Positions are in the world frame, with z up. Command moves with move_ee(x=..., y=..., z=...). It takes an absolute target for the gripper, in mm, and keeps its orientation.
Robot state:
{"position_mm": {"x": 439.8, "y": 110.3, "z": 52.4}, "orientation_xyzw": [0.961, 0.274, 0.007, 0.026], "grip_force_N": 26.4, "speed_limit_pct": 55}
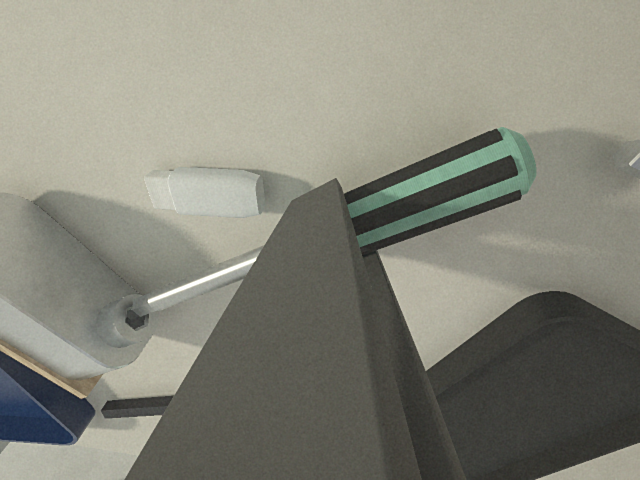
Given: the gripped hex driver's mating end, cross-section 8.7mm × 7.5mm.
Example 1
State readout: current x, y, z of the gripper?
{"x": 439.8, "y": 110.3, "z": 52.4}

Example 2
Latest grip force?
26.4 N
